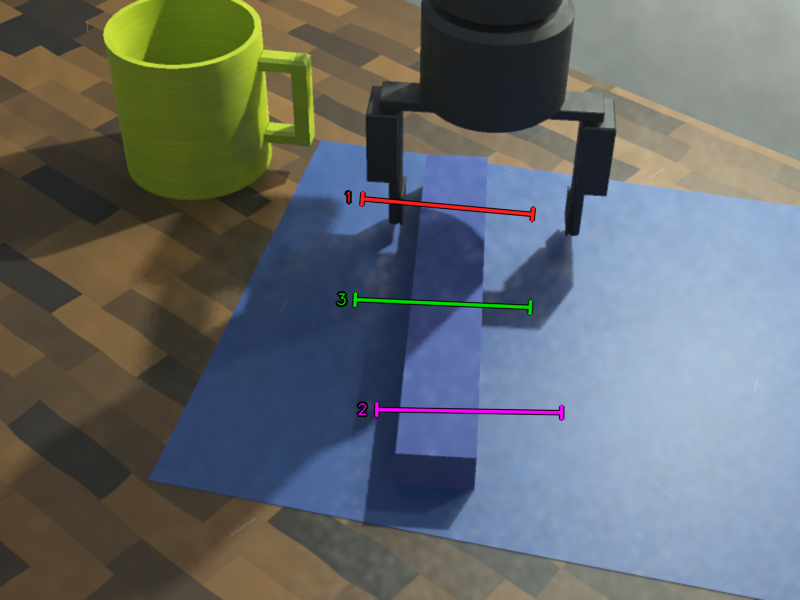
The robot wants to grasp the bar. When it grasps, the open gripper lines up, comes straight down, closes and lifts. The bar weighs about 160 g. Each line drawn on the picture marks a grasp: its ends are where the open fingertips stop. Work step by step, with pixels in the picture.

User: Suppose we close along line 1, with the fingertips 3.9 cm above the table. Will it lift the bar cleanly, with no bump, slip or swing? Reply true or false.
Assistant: Open fingertips: [362, 198] and [532, 214]
Way in: clear.
Between the pads: nothing. They close 1.7 cm short of it.
Answer: false
